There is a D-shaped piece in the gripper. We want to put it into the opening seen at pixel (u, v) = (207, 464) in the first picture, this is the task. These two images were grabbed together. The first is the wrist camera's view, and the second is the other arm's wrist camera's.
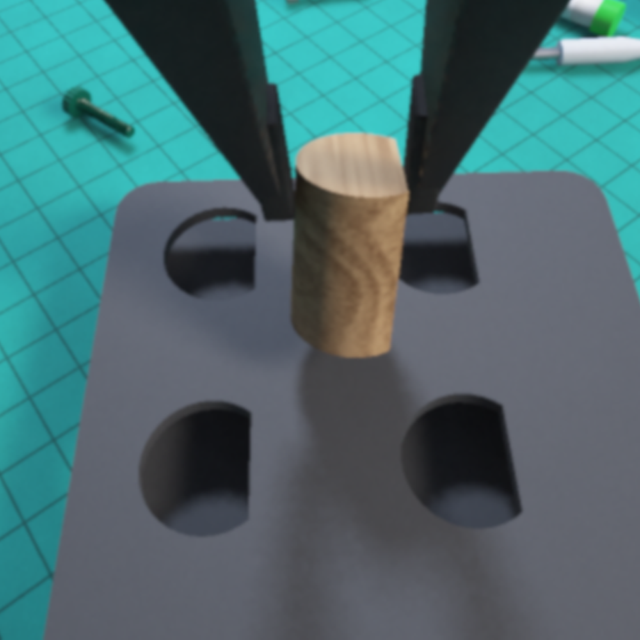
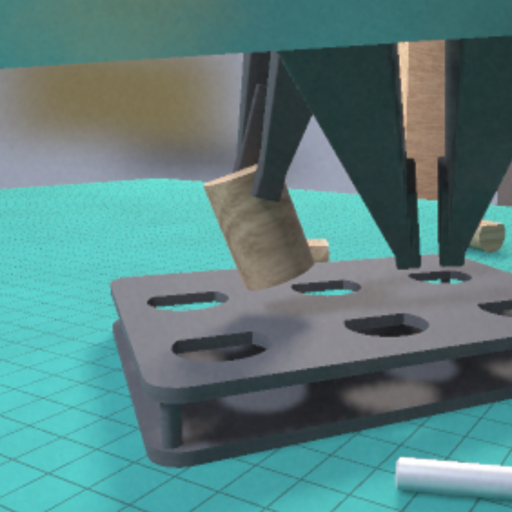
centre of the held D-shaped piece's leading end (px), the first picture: (350, 316)
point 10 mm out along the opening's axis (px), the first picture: (201, 444)
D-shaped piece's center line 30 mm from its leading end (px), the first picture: (360, 192)
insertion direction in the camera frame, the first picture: [0.02, 0.63, 0.77]
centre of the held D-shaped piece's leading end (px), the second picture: (280, 274)
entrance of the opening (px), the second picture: (386, 323)
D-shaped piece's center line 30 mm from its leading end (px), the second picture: (247, 191)
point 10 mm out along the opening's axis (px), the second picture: (387, 293)
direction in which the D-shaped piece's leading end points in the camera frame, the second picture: [0.30, 0.91, 0.28]
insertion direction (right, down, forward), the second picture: [-0.03, 0.98, 0.19]
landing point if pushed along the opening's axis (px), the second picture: (280, 308)
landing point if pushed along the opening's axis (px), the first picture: (348, 345)
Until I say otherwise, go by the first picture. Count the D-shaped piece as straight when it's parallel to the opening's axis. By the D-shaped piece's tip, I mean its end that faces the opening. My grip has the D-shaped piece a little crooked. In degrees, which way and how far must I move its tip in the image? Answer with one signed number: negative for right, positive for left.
-5°
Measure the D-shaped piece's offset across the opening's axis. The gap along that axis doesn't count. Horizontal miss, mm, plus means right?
32 mm
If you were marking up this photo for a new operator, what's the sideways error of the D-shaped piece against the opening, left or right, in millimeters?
Right, 32 mm
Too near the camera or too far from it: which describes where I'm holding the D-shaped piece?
Too far from it.
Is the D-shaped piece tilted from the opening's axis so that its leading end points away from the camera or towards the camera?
towards
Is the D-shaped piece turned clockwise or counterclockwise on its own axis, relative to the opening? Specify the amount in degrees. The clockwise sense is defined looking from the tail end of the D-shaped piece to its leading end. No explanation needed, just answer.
0°
